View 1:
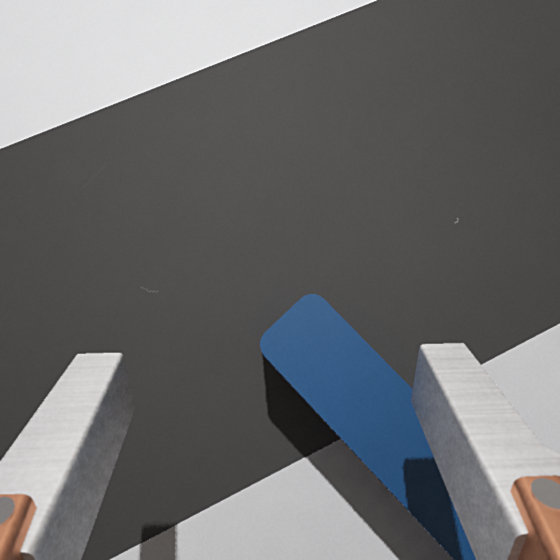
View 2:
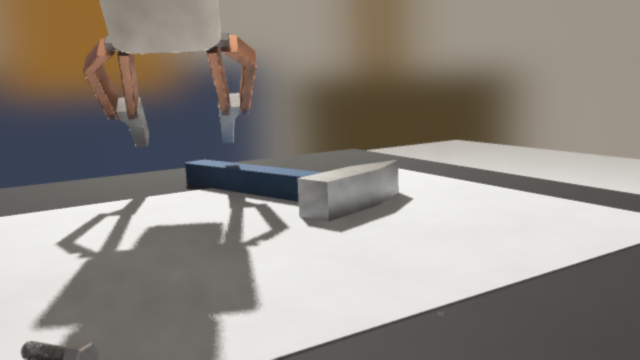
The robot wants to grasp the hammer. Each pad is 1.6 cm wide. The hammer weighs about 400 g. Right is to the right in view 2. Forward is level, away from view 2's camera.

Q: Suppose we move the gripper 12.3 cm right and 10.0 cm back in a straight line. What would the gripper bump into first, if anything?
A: Nothing
